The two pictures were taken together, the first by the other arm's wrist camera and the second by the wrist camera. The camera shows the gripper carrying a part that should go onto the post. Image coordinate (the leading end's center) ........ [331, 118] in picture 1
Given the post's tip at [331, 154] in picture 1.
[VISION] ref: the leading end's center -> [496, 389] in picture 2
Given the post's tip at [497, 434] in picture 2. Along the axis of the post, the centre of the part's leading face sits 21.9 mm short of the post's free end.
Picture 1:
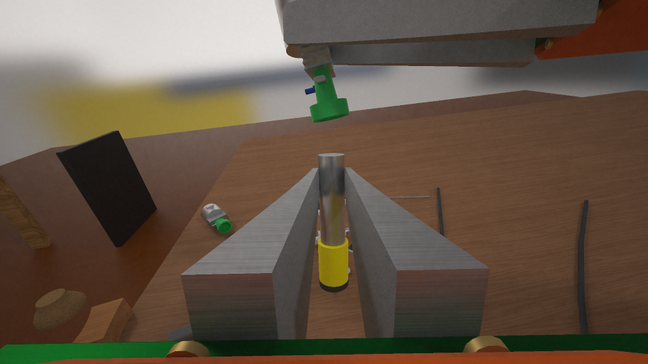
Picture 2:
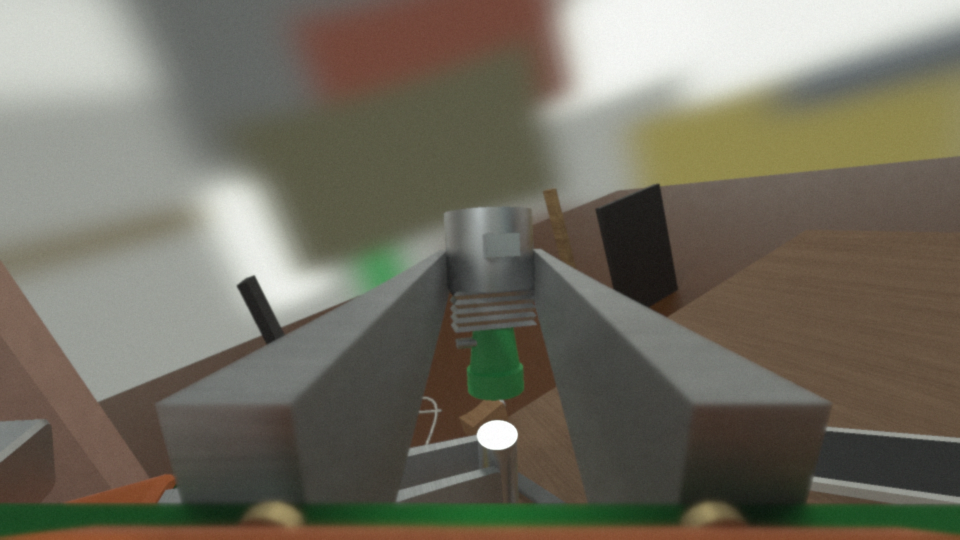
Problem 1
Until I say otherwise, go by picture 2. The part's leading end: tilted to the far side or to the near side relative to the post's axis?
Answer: near side

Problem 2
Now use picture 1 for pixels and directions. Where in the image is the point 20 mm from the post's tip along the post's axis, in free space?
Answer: [330, 121]

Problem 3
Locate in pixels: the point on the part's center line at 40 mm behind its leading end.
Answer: [316, 49]

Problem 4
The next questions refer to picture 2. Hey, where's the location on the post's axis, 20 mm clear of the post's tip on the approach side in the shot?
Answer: [495, 392]

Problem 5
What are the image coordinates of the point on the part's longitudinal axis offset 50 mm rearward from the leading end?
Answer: [490, 266]

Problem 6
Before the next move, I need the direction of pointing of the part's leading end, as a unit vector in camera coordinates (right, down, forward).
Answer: [0.05, 1.00, 0.04]

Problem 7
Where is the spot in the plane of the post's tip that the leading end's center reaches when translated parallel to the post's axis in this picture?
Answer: [497, 434]

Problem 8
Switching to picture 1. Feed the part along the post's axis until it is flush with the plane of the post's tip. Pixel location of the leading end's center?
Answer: [331, 154]

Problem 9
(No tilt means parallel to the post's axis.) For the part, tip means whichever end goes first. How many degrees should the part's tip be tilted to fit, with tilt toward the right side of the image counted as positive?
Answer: -11°

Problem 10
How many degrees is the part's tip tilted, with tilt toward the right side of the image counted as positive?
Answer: 11°
